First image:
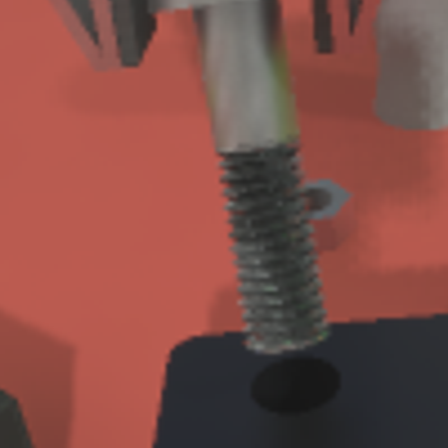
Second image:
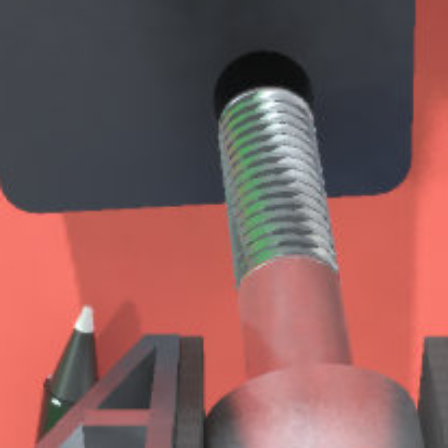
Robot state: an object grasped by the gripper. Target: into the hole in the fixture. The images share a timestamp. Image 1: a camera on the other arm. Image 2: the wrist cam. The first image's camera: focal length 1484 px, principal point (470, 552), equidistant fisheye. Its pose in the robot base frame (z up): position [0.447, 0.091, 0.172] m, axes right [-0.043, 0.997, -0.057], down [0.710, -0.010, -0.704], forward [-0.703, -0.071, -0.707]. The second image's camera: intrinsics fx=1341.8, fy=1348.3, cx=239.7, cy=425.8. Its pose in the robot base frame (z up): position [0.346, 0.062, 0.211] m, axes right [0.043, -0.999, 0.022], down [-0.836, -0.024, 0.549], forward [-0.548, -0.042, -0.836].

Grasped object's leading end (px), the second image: (264, 121)
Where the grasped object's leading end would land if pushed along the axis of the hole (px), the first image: (296, 384)
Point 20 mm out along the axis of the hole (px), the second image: (269, 160)
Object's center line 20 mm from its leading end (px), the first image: (266, 198)
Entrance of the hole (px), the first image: (295, 384)
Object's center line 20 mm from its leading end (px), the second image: (281, 239)
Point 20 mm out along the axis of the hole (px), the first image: (275, 267)

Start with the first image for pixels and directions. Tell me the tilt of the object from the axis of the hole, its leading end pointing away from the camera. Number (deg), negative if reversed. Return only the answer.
-21
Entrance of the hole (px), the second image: (263, 100)
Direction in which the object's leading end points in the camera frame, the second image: [-0.09, -0.81, 0.58]
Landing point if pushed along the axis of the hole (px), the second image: (262, 100)
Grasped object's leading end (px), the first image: (288, 340)
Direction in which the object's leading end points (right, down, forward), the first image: [0.12, 0.91, 0.40]

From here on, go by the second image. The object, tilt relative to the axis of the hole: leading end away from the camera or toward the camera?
Toward

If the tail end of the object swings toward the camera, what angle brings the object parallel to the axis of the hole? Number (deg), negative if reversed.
21
